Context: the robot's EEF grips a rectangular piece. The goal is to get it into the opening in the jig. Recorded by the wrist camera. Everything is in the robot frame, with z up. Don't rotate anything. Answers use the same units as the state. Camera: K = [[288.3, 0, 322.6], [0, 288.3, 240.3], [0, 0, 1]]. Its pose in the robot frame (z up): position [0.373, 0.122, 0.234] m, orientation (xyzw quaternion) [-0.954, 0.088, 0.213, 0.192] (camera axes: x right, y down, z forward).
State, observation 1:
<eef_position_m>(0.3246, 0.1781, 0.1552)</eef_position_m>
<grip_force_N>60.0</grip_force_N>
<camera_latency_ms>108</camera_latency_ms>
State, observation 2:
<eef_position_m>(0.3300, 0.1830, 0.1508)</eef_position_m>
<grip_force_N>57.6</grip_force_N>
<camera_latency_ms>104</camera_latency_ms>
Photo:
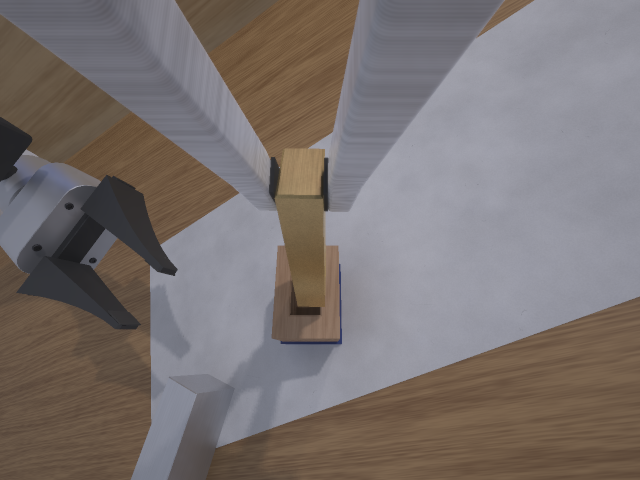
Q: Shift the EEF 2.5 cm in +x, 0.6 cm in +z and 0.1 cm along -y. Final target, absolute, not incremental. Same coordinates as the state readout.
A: (0.3550, 0.1820, 0.1568)
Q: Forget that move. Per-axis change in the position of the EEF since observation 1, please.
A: (0.0054, 0.0049, -0.0044)
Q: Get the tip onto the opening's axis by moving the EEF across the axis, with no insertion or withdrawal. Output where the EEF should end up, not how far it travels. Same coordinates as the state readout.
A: (0.3256, 0.1824, 0.1528)
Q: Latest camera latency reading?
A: 104 ms
